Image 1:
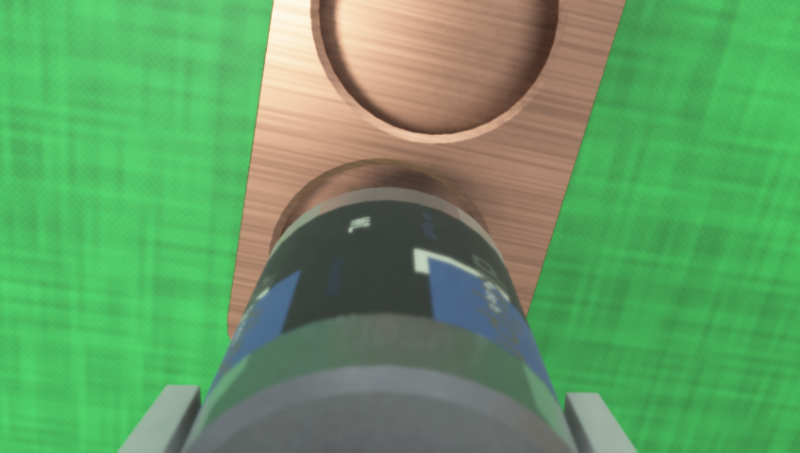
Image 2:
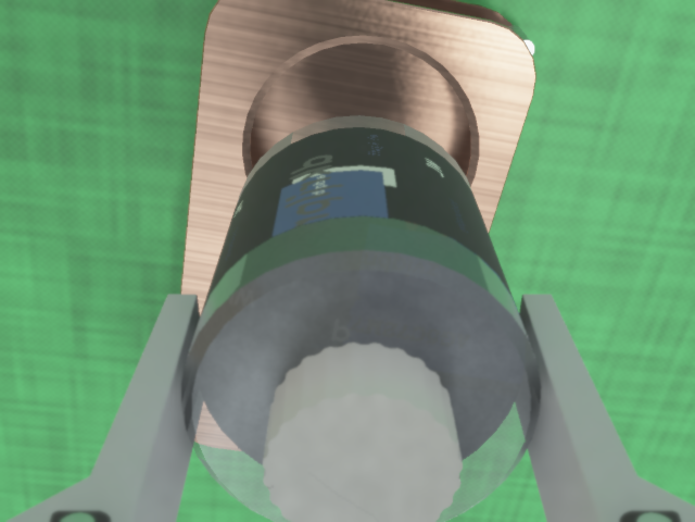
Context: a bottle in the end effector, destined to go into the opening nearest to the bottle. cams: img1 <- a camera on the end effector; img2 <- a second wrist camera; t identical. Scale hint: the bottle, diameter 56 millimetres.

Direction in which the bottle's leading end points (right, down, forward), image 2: [0.00, -0.46, 0.89]
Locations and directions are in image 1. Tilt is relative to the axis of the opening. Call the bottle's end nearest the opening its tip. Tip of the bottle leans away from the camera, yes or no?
No
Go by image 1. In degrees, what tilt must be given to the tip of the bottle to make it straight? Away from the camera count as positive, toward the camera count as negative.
+3°
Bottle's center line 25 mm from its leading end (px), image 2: (357, 283)
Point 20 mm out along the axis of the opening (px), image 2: (362, 187)
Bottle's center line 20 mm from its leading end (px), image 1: (385, 351)
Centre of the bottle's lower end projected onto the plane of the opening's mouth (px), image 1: (387, 251)
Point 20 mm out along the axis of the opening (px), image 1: (380, 300)
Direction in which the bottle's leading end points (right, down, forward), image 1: [-0.01, -0.37, 0.93]
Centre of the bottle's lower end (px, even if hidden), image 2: (356, 230)
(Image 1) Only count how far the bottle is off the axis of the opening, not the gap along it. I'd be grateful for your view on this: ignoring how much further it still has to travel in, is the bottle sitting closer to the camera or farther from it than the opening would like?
closer
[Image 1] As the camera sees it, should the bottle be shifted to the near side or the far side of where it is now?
the far side
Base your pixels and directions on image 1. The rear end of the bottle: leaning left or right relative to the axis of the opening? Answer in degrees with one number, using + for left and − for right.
0
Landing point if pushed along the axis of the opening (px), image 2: (355, 173)
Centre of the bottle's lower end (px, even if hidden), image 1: (386, 302)
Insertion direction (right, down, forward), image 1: [-0.01, -0.32, 0.95]
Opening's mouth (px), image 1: (381, 269)
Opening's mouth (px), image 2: (360, 155)
